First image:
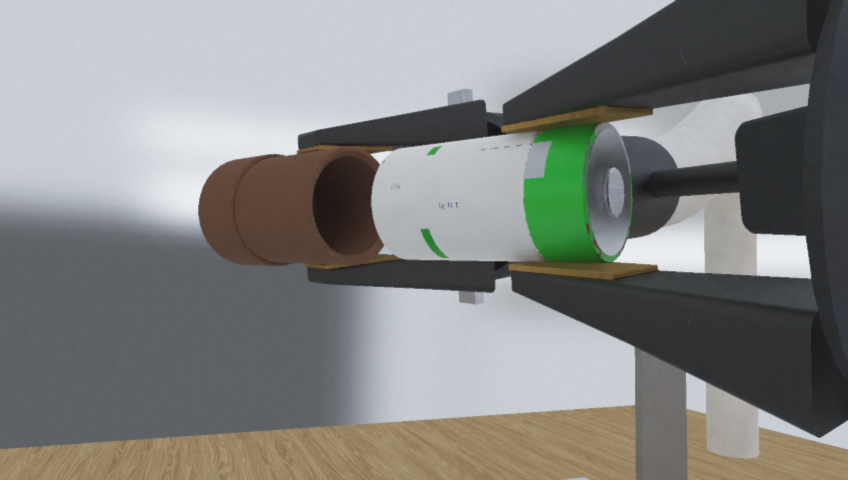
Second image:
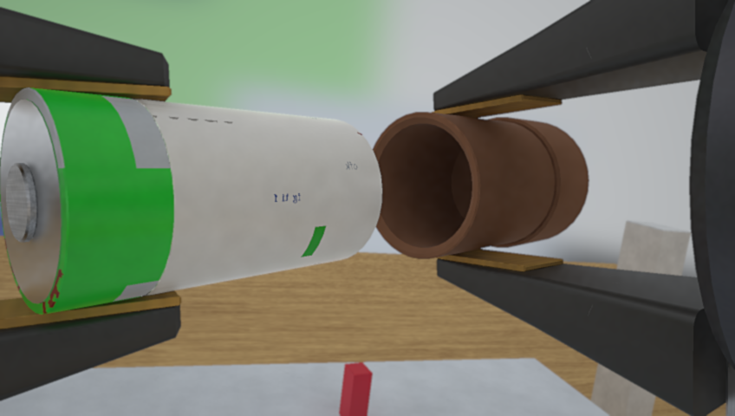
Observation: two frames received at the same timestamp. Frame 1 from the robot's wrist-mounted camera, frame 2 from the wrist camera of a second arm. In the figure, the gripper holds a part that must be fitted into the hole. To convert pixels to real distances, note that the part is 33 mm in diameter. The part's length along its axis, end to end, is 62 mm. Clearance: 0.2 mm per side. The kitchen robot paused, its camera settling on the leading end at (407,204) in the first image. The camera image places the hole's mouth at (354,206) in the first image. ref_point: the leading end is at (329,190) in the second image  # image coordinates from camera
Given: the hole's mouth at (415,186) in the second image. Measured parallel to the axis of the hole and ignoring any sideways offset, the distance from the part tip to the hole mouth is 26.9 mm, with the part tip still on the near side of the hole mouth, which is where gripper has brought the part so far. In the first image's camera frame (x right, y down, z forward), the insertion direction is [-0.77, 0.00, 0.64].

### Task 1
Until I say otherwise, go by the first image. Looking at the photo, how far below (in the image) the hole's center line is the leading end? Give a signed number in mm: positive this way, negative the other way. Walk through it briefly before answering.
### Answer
Leading end at (407,204), hole at (354,206)
Gap along the axis ≈ 26.9 mm
Pushed straight in, it lands at (346,207)
Its miss has a component of 0.9 px down in the image
Scale that way ≈ 3.04 px/mm
Offset = 0.9 / 3.04 = 0.3 mm
=> +0.3
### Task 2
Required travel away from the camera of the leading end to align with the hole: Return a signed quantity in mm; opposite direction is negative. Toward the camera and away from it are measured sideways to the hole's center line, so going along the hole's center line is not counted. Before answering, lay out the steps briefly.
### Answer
The first image: leading end at (407,204), hole at (354,206)
The second image: leading end at (329,190), hole at (415,186)
Let g be the gap along the axis, d the offset away from the first image's camera, and s the offset downward in the first image
s ≈ 0.3 mm
In the first image it looks 15.7 mm out along the axis: 0.69 g + 0.73 d = 15.7
In the second image it looks 20.1 mm out along the axis: 0.64 g - 0.77 d + 0.02 s = 20.1
Solving: g = 26.8 mm, d = -3.8 mm
=> +3.8
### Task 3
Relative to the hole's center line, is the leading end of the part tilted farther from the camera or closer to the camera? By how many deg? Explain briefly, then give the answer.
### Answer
If it were straight, the part would be seen about 49° from end-on
It's seen about 51° from end-on
Its rear end leans 51 - 49 = 2° farther from the camera, so its leading end points closer to the camera
=> closer, 2 deg
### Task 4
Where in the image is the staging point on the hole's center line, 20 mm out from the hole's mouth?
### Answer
(399,203)
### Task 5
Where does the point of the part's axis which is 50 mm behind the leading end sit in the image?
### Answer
(566,195)
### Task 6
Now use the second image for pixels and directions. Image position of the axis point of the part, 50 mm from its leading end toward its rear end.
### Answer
(105,199)
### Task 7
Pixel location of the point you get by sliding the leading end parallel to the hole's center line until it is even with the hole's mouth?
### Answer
(404,187)
